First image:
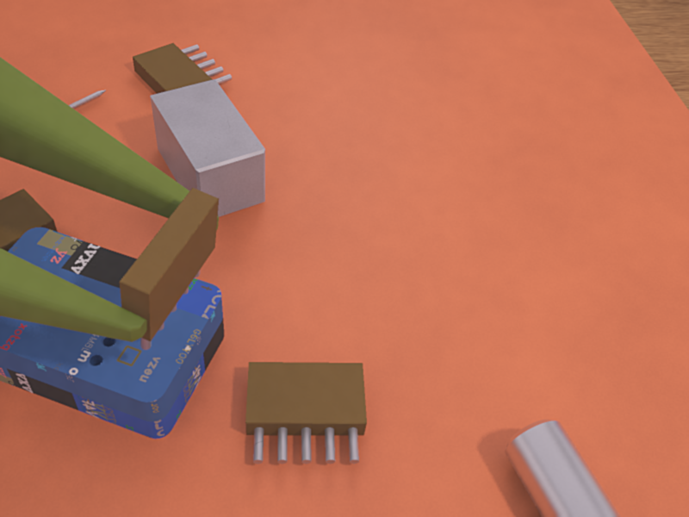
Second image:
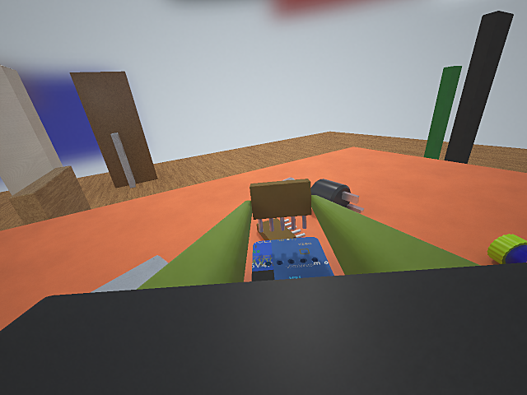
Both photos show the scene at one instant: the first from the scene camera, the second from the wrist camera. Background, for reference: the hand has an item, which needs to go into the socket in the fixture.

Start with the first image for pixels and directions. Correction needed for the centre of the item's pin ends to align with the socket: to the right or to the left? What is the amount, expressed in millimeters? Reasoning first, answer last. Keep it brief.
Bottom at (171, 308), socket at (121, 322)
Gap along the axis ≈ 13.8 mm
Pushed straight in, it lands at (175, 332)
Its miss has a component of 50.9 px to the right
Scale that way ≈ 3.05 px/mm
Offset = 50.9 / 3.05 = 16.7 mm
So: left, 16.7 mm
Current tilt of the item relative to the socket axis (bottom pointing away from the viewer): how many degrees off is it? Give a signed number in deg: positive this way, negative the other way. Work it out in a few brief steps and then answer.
Bottom at (171, 308)
30 mm back along its center line: (172, 250)
If it were straight, that would be at (161, 246)
The difference has a component of 5.0 px toward the viewer
At about 2.53 px/mm, that's 5.0 / 2.53 = 2.0 mm
Its back end leans asin(2.0 / 30) = 4° that way, so its bottom points away from the viewer
So: 4
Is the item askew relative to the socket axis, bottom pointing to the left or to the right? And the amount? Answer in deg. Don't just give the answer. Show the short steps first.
Bottom at (171, 308)
30 mm back along its center line: (172, 250)
If it were straight, that would be at (161, 246)
The difference has a component of 9.3 px to the right
At about 3.48 px/mm, that's 9.3 / 3.48 = 2.7 mm
Its back end leans asin(2.7 / 30) = 5° that way, so its bottom points to the left
So: left, 5°
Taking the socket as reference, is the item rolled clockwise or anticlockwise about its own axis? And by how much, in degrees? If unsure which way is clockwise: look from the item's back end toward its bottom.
clockwise, 1°
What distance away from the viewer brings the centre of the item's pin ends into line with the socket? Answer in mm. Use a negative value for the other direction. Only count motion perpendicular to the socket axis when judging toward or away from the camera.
9.1
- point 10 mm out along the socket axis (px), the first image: (117, 304)
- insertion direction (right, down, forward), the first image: [-0.07, 0.66, 0.75]
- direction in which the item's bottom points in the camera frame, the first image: [-0.18, 0.62, 0.76]
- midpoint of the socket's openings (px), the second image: (291, 261)
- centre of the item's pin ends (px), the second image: (282, 229)
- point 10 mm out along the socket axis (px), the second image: (291, 249)
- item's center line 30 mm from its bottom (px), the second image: (280, 190)
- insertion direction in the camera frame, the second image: [0.09, 0.91, 0.41]
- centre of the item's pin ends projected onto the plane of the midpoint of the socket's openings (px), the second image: (283, 245)
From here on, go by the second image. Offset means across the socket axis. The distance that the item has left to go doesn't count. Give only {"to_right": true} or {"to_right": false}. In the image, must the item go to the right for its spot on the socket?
{"to_right": true}
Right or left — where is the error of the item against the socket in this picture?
Left
